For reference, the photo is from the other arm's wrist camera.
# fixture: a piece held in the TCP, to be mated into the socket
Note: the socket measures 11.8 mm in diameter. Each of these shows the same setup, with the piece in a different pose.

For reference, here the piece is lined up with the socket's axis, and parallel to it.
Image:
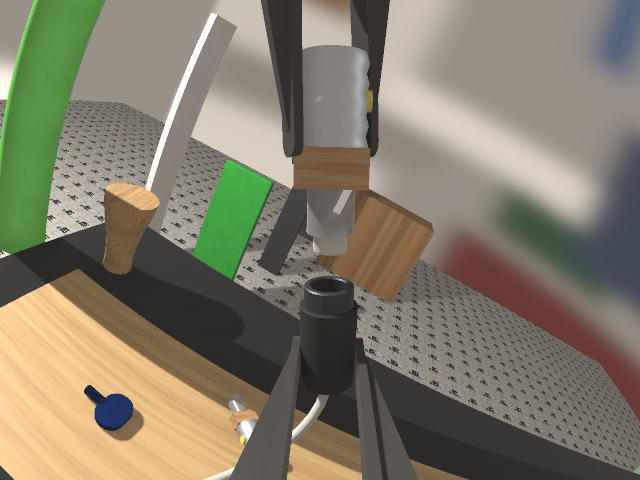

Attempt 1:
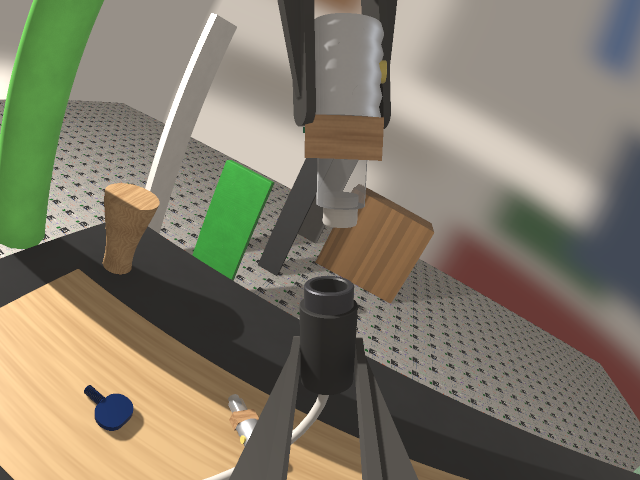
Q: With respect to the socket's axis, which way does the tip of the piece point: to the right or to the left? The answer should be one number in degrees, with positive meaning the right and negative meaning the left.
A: -0.9
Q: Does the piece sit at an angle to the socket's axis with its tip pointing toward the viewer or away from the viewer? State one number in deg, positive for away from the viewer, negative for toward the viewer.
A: 1.8
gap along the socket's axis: 20.2 mm

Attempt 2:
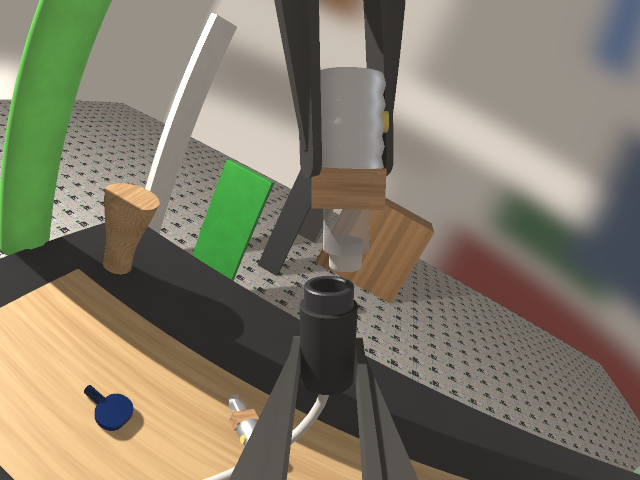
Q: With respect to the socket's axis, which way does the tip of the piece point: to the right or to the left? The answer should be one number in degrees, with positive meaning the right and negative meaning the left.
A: 0.0
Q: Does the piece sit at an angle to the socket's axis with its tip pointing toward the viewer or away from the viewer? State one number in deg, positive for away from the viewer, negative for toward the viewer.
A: 0.0
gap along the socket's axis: 5.6 mm

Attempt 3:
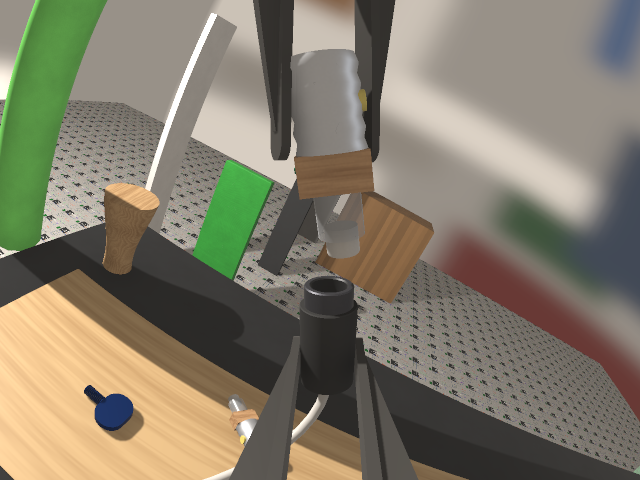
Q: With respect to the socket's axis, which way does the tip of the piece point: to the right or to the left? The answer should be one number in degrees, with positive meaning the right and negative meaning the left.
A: 7.7
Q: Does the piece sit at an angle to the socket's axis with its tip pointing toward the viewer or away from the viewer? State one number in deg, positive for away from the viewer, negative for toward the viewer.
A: 4.1
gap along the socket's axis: 10.5 mm
